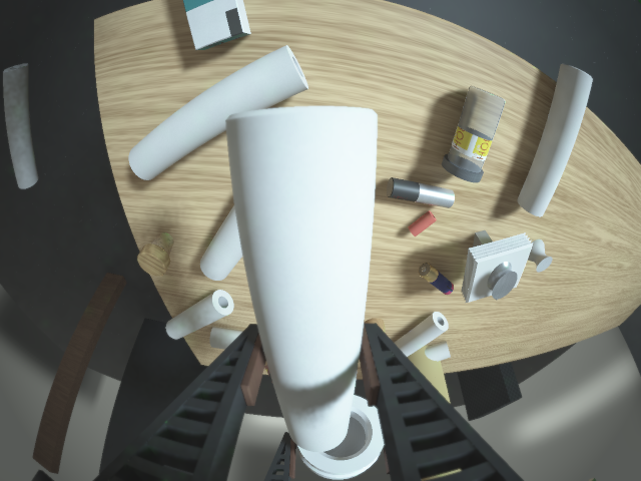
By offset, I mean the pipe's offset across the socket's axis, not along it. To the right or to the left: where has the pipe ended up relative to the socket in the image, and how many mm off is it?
To the left, 11.3 mm

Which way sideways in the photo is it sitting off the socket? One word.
left

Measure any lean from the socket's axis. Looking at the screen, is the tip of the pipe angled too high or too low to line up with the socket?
Too low
